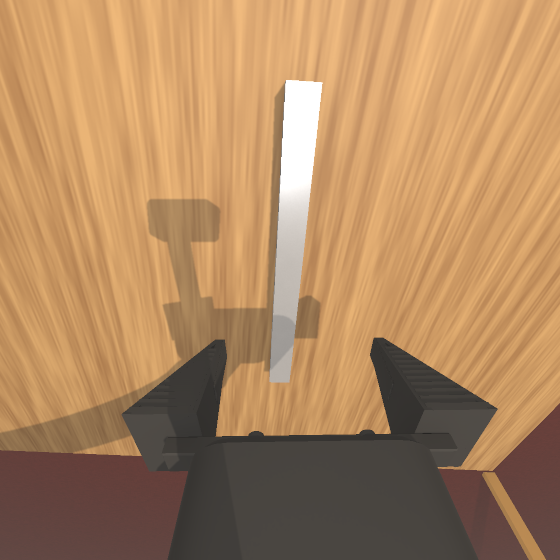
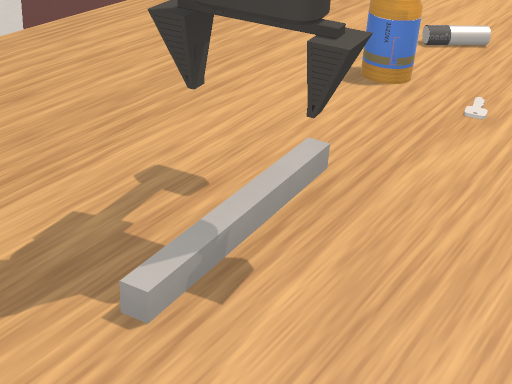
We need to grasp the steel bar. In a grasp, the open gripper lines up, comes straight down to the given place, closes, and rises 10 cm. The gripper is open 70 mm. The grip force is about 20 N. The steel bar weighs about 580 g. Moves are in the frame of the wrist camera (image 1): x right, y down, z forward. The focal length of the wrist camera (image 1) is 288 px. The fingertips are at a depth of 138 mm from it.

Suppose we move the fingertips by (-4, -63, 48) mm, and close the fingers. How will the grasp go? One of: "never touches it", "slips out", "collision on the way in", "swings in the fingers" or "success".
success
